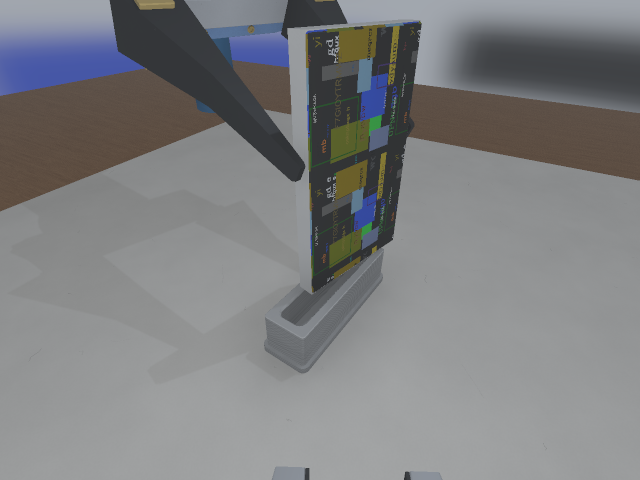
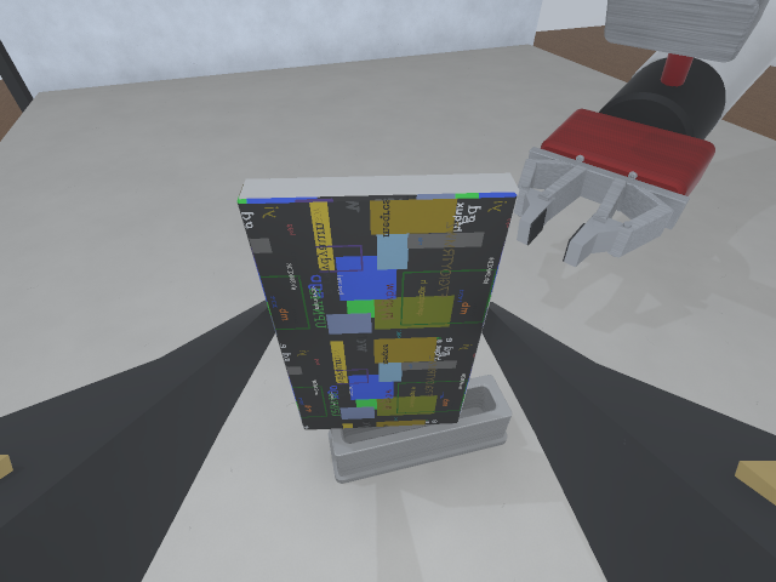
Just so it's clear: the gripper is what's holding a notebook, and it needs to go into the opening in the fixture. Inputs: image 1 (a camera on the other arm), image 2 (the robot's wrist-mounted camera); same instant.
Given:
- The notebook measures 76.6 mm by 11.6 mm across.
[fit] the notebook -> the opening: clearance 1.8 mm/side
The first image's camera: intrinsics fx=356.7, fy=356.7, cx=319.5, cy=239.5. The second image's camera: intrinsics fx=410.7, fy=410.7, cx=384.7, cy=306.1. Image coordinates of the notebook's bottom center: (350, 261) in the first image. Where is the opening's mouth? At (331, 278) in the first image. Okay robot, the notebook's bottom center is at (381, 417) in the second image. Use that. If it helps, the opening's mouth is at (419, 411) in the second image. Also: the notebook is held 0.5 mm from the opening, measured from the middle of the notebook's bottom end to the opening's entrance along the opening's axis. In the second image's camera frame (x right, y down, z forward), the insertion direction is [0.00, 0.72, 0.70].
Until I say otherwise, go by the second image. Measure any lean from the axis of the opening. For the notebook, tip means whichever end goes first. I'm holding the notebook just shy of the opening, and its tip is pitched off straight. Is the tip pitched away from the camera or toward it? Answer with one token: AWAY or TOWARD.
AWAY
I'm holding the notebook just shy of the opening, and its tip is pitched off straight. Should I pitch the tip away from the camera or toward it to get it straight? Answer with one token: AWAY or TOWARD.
TOWARD
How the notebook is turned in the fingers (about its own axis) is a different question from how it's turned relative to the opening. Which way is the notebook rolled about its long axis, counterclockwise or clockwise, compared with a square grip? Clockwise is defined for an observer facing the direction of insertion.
Counterclockwise
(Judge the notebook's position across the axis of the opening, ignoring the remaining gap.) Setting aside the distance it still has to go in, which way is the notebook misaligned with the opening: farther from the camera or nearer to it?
Nearer
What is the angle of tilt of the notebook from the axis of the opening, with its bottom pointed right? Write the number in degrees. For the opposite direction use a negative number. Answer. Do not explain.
0
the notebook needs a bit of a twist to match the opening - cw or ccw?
ccw
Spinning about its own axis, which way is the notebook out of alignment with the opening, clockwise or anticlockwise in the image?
It's out clockwise.
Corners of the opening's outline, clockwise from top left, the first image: (278, 313), (354, 242), (373, 249), (301, 326)
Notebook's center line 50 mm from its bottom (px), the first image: (354, 190)
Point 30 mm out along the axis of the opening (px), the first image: (333, 237)
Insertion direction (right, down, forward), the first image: [-0.02, 0.81, 0.58]
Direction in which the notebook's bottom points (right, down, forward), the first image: [0.01, 0.82, 0.57]
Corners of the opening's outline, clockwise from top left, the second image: (339, 415), (486, 383), (498, 407), (344, 442)
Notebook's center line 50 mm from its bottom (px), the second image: (380, 357)
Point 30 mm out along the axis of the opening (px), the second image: (423, 376)
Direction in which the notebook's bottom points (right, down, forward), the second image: [0.00, 0.69, 0.72]
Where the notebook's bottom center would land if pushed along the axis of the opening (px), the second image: (381, 417)
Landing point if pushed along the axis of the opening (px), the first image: (350, 261)
